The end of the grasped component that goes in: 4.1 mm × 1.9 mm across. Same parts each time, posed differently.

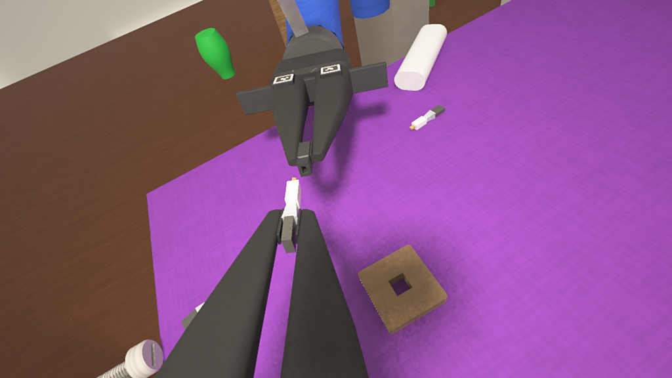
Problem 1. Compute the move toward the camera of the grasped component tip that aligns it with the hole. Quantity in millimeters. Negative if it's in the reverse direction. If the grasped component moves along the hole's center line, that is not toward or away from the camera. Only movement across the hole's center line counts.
3.5

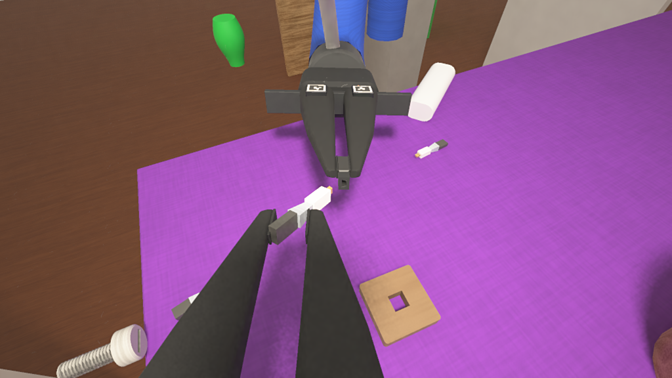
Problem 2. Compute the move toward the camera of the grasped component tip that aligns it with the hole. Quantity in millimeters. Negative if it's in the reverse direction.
-5.1

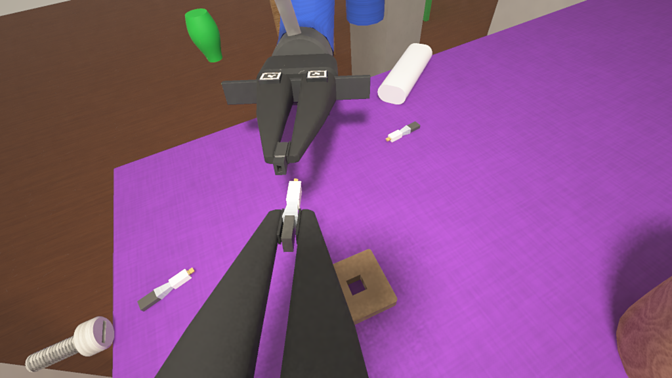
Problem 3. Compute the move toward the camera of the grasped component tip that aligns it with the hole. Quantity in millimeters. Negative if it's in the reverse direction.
-4.1

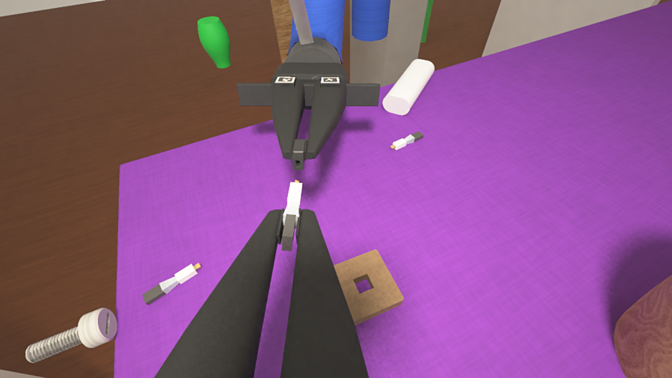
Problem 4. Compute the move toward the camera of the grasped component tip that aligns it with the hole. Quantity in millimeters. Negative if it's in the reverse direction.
-0.8

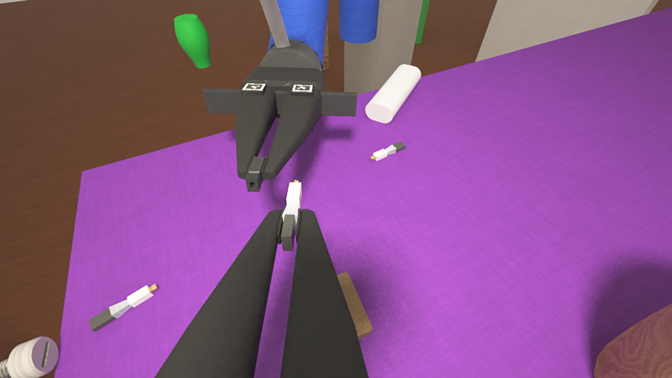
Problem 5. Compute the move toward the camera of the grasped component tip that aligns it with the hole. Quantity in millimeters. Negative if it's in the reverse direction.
-8.9

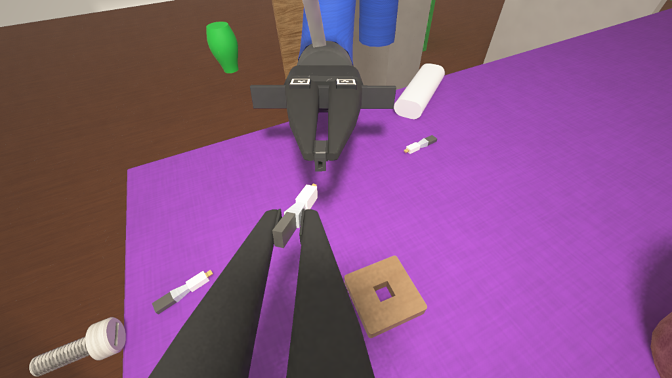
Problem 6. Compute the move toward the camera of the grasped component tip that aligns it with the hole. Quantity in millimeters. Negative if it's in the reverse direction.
5.2

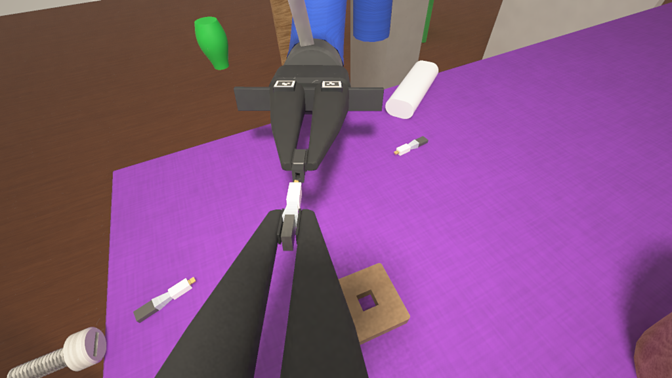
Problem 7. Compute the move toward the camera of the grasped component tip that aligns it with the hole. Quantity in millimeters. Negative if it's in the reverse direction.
0.0

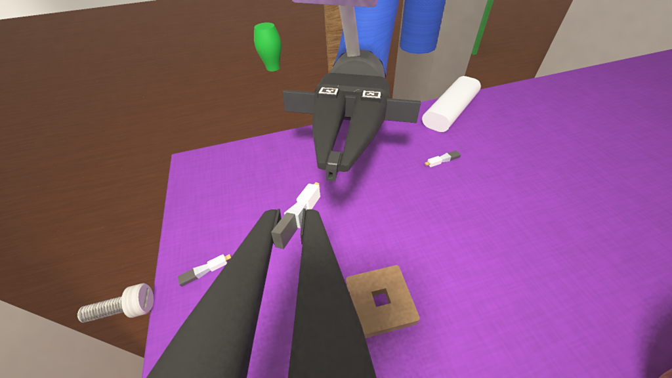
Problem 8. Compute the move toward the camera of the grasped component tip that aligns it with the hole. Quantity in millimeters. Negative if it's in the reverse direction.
-8.2
